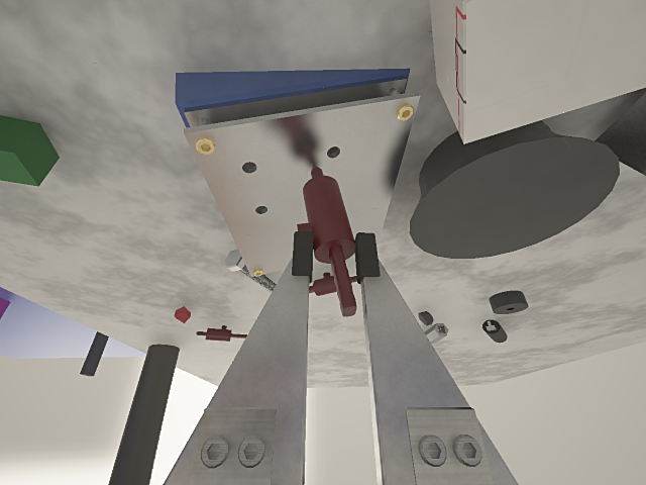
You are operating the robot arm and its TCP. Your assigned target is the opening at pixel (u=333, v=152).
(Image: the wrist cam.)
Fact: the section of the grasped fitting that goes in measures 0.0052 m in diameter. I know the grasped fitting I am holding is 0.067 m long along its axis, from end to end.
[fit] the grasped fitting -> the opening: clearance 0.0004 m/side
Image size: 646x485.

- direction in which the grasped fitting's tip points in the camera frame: [-0.17, -0.80, 0.57]
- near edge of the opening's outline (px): x=331, y=147
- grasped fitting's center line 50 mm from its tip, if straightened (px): x=350, y=265
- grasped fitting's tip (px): x=315, y=169
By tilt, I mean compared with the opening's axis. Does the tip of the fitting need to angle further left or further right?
Further left
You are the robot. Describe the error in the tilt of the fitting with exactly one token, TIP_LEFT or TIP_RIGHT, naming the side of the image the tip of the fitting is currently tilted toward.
TIP_RIGHT
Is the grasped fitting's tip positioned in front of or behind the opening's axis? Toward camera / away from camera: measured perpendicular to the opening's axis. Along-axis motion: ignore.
behind
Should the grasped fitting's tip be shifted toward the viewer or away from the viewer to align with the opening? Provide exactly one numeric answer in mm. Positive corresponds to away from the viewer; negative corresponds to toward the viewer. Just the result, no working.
-4.1
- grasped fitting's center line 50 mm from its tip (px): x=338, y=265
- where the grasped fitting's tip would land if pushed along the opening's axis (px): x=315, y=167
